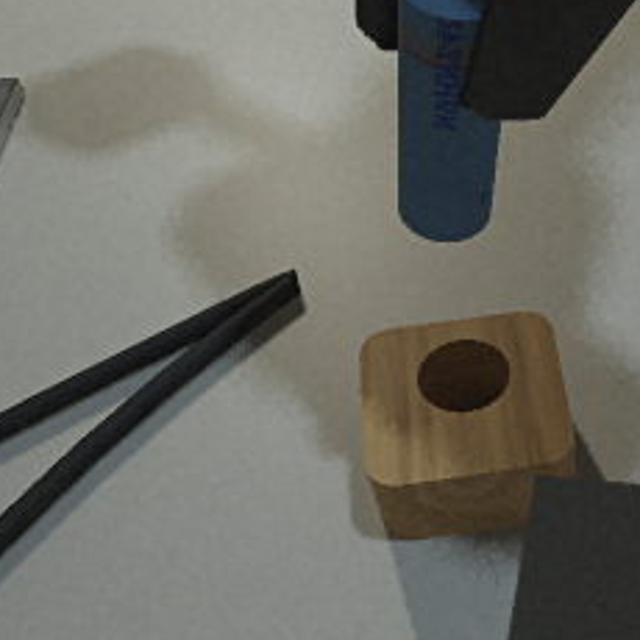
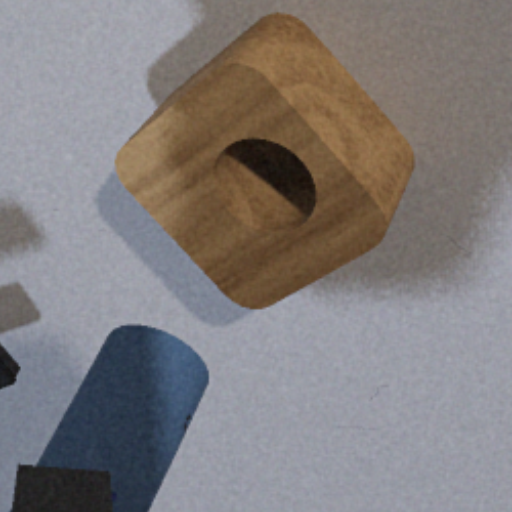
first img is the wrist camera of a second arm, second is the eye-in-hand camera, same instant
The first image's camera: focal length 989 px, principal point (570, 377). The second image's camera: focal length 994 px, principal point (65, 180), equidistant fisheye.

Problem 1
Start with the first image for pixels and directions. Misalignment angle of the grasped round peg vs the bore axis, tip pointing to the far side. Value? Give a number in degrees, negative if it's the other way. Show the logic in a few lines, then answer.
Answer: If it were straight, the grasped round peg would be seen about 48° from end-on
It's seen about 44° from end-on
Its rear end leans 48 - 44 = 4° to the near side, so its tip points to the far side
Answer: 4

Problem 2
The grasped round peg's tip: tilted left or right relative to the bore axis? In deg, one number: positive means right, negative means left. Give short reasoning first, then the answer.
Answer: Tip at (444, 207)
30 mm back along its center line: (454, 41)
If it were straight, that would be at (417, 30)
The difference has a component of 34.8 px right
At about 7.92 px/mm, that's 34.8 / 7.92 = 4.4 mm
Its rear end leans asin(4.4 / 30) = 8° that way, so its tip points left
Answer: -8
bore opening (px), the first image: (463, 374)
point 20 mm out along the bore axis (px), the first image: (451, 301)
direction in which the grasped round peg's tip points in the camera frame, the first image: [-0.14, 0.56, 0.81]
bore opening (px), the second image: (264, 186)
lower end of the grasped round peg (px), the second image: (157, 361)
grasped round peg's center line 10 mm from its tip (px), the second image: (125, 424)
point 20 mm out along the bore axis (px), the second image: (214, 261)
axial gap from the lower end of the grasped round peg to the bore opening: 40.5 mm
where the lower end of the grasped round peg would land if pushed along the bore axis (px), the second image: (269, 192)
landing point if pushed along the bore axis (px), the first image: (470, 373)
